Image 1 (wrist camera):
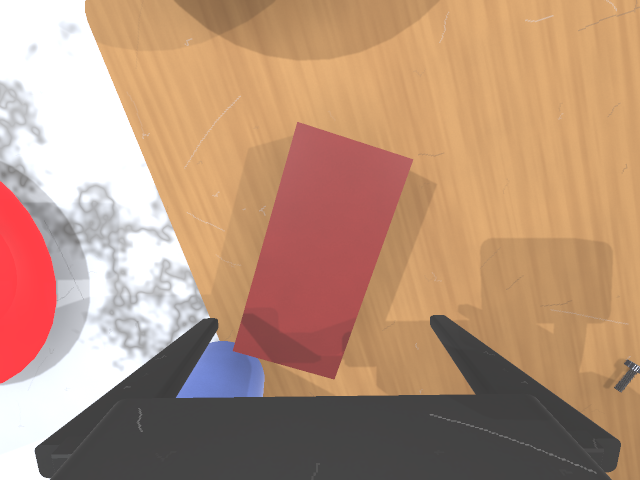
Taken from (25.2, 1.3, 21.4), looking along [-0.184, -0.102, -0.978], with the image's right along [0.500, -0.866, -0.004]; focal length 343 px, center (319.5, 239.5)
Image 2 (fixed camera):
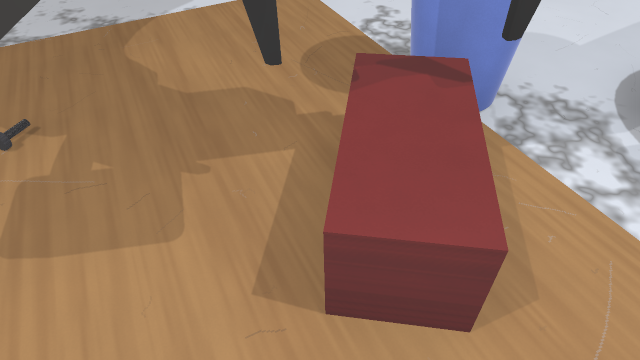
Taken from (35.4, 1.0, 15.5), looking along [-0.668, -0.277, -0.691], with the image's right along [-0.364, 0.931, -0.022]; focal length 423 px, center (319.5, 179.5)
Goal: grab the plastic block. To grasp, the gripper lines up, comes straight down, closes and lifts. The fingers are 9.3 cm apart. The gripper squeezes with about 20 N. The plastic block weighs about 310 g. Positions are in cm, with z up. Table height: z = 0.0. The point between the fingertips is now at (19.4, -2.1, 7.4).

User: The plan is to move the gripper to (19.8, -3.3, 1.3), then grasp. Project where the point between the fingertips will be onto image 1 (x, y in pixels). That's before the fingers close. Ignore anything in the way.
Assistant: (343, 282)

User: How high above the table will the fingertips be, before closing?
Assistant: 1.3 cm

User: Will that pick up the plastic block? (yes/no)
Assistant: no

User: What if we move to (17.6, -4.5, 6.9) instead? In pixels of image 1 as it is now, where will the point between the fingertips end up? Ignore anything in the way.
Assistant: (347, 372)

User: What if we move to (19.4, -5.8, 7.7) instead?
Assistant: (396, 364)
